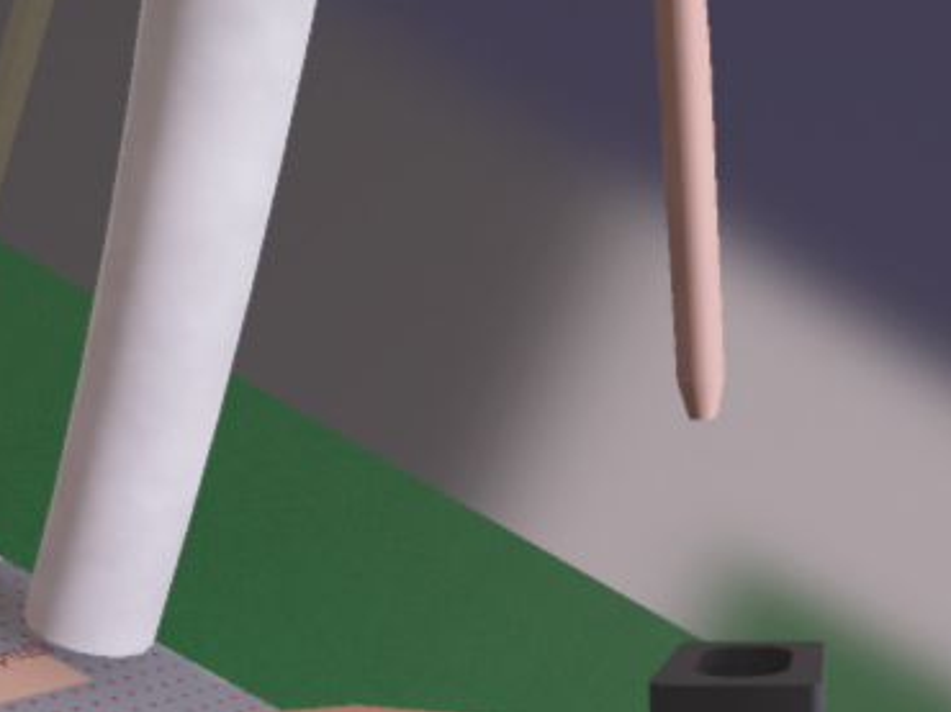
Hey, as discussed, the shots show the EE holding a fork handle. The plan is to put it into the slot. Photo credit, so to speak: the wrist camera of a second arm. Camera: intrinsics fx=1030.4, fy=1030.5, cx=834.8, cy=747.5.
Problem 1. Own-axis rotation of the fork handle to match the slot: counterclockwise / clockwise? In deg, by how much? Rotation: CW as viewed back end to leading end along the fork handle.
Counterclockwise, 1 deg
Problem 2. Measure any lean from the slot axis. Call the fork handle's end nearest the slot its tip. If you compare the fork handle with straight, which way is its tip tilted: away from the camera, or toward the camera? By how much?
Away from the camera, 6 degrees
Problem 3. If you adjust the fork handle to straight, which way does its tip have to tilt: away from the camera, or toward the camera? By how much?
Toward the camera, 6 degrees
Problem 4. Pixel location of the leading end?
x=703, y=417
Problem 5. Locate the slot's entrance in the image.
x=744, y=660
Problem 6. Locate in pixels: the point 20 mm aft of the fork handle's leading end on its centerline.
x=692, y=221
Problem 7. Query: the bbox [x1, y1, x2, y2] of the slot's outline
[693, 646, 792, 677]
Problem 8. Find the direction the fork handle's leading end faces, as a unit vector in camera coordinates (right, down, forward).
[0.01, 0.93, 0.38]
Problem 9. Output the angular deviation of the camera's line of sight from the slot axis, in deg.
79 deg
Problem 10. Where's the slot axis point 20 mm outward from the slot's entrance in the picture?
x=740, y=491
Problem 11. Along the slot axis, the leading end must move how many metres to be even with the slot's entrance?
0.0282 m
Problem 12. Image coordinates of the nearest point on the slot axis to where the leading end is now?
x=739, y=417
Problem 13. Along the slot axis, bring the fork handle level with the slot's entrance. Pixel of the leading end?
x=711, y=660
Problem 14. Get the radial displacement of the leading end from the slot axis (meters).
0.0041 m
